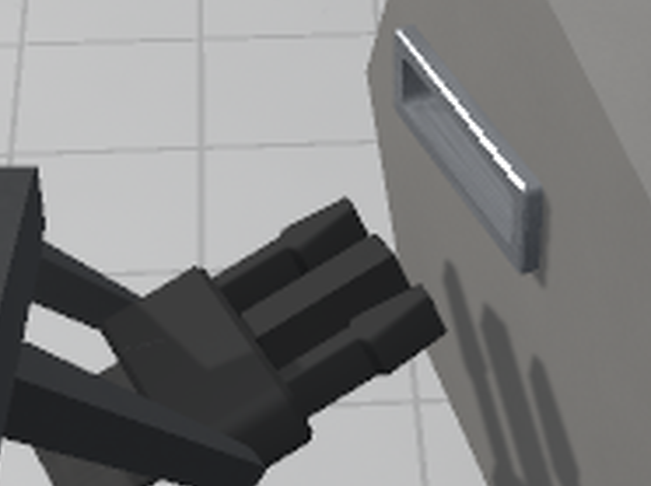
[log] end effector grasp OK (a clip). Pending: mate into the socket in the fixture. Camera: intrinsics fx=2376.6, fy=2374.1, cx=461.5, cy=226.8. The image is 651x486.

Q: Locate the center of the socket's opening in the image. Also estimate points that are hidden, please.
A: (455, 148)
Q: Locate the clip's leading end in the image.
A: (395, 262)
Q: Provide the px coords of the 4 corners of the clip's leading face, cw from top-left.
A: (345, 194), (429, 293), (449, 333), (365, 233)
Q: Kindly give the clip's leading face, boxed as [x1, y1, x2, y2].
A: [345, 194, 449, 333]
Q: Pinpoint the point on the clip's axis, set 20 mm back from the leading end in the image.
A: (263, 342)
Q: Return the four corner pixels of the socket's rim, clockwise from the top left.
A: (402, 54), (513, 196), (511, 248), (401, 105)
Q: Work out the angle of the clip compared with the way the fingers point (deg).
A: 61.4
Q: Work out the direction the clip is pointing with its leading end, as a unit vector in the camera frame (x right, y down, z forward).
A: [0.84, -0.52, 0.15]
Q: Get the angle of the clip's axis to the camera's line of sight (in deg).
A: 83.5
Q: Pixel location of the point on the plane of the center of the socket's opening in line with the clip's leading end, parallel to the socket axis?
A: (445, 247)
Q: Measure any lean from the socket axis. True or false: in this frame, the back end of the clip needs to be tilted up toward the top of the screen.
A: True
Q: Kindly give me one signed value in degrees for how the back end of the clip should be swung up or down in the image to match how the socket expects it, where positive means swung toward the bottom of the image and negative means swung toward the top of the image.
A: -15.2°
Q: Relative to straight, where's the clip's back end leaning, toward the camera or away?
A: It's leaning away from the camera.
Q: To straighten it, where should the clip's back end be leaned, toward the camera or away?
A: It should be leaned toward the camera.
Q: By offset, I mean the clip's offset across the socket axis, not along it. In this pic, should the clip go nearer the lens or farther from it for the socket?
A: Nearer
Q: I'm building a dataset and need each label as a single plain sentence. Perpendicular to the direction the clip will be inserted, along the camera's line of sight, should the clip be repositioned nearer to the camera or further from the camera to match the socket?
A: It should be repositioned nearer to the camera.
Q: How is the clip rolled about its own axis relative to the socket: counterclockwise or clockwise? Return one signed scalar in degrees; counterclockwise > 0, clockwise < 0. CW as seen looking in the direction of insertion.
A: 10.0
